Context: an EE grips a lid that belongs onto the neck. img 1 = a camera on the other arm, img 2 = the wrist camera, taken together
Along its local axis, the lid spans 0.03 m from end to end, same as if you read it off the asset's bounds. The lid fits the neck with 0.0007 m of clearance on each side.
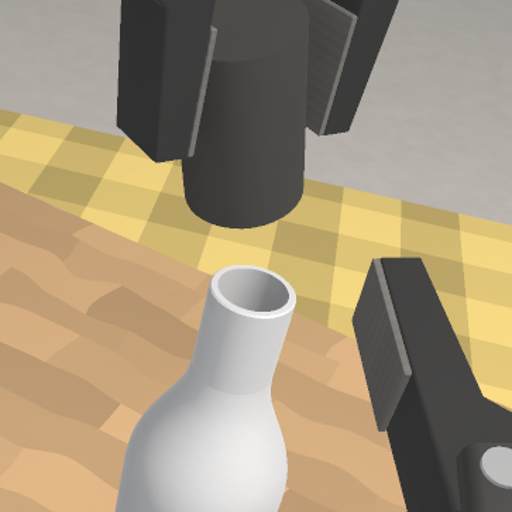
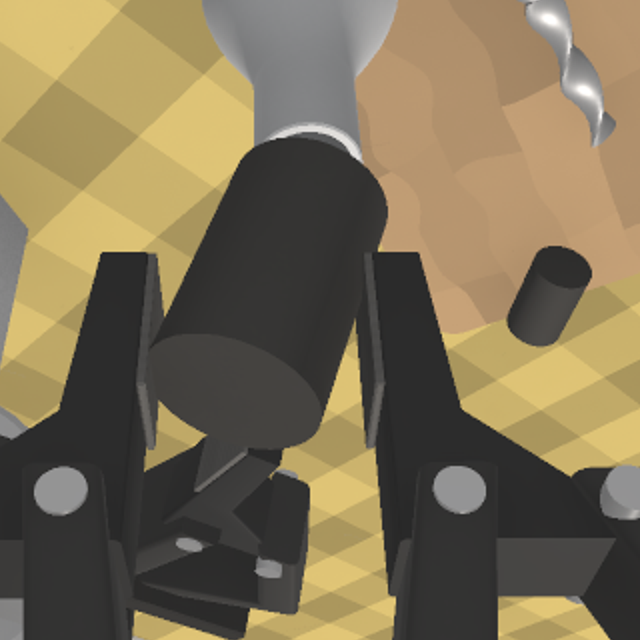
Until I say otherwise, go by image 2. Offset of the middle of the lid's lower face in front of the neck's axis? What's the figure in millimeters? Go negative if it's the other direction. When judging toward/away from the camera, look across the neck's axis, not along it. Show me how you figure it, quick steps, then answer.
Image 2: leading end at [310, 199], neck at [308, 167]
Image 1: leading end at [243, 189], neck at [253, 289]
Let g be the gap along the axis, d the offset away from image 2's camera, and s the offset to the right in image 2
s ≈ 0.1 mm
In image 2 it looks 3.8 mm out along the axis: 0.65 g + 0.76 d = 3.8
In image 1 it looks 15.3 mm out along the axis: 0.82 g - 0.38 d + 0.42 s = 15.3
Solving: g = 15.0 mm, d = -7.8 mm
=> 7.8
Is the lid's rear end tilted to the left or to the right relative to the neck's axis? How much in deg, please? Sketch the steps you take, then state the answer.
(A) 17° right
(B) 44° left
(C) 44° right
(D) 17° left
Leading end at [310, 199]
20 mm back along its center line: [260, 323]
If it were straight, that would be at [316, 325]
The difference has a component of 55.8 px to the left
At about 9.23 px/mm, that's 55.8 / 9.23 = 6.0 mm
Its rear end leans asin(6.0 / 20) = 17° that way, so its leading end points to the right
=> D
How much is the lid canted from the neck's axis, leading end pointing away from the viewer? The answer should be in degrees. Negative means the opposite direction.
-1
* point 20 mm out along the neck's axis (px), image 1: [281, 185]
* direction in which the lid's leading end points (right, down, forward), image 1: [0.14, 0.63, 0.76]
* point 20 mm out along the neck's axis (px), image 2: [313, 274]
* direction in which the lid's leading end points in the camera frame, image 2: [0.29, -0.76, 0.58]
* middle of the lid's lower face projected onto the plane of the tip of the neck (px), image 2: [306, 121]
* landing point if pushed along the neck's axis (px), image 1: [225, 264]
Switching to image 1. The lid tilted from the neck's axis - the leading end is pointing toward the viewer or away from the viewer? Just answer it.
away
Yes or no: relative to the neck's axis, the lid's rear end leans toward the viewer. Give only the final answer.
yes
